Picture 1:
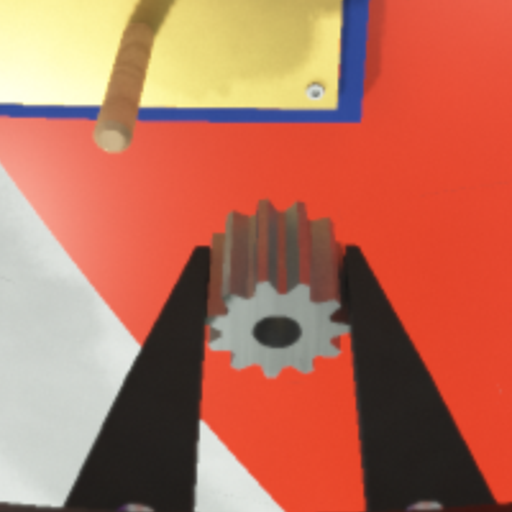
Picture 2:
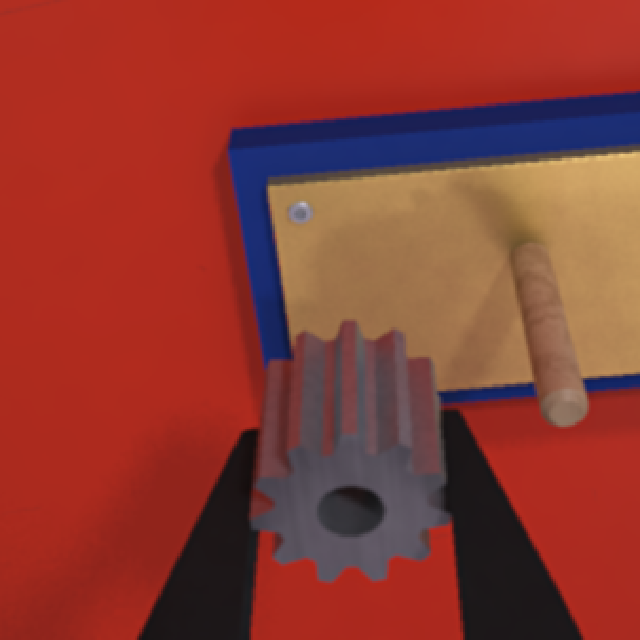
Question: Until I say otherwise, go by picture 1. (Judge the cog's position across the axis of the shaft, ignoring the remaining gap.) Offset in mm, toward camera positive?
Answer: -13.3 mm

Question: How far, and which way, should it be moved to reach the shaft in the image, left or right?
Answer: 34.2 mm left

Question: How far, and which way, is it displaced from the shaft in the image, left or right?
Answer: 34.2 mm right
